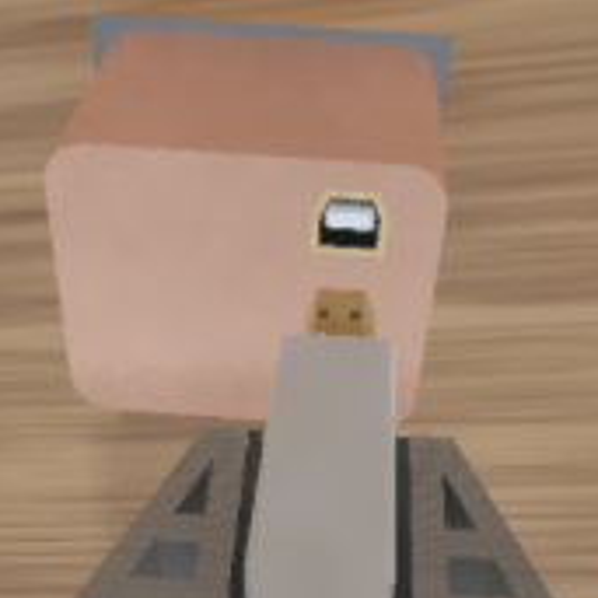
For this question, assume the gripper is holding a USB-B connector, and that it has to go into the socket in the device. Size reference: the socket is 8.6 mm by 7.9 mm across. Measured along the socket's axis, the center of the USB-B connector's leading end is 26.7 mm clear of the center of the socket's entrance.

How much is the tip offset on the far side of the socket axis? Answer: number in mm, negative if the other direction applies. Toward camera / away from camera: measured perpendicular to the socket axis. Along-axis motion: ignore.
-3.3
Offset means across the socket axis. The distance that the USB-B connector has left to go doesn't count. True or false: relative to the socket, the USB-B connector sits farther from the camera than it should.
False
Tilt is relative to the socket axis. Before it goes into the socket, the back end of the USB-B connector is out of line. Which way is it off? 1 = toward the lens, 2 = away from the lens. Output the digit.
1
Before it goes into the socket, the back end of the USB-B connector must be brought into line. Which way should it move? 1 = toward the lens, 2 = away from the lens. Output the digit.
2
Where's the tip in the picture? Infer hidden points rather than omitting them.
[339, 315]
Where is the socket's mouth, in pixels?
[349, 223]
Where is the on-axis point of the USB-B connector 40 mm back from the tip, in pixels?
[321, 562]
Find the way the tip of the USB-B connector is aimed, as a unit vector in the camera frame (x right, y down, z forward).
[0.10, -0.64, 0.77]
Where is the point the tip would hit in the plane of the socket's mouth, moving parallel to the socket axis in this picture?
[345, 202]
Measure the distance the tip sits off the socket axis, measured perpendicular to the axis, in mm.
3.3 mm
